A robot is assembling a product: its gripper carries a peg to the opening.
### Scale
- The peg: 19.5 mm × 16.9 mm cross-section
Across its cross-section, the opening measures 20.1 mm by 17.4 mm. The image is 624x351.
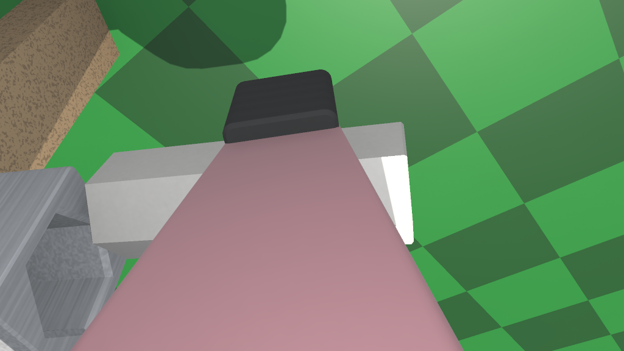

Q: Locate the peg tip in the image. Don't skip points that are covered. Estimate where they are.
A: (118, 206)
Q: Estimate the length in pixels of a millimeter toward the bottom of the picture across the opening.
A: 6.3
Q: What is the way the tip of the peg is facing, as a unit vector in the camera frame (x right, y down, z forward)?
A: [-0.98, 0.08, 0.20]
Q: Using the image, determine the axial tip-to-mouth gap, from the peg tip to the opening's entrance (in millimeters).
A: 2.9
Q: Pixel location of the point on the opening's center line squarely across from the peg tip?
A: (92, 270)
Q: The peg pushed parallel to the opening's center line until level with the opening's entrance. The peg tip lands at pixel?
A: (103, 207)
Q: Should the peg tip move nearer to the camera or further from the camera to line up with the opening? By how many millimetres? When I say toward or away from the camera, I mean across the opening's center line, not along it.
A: 8.6 mm nearer
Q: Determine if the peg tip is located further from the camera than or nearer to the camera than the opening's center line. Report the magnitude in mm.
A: 8.6 mm further
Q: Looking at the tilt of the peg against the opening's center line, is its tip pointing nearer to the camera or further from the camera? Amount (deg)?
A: 6° further
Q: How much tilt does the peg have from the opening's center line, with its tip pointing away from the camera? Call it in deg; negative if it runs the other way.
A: 6
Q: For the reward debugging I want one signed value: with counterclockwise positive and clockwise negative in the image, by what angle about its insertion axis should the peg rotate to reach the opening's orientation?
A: 9°
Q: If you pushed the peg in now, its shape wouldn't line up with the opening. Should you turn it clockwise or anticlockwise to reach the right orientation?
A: Turn it anticlockwise.
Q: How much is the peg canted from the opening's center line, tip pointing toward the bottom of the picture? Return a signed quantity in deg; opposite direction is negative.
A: -1
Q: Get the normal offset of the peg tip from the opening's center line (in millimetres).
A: 13.6
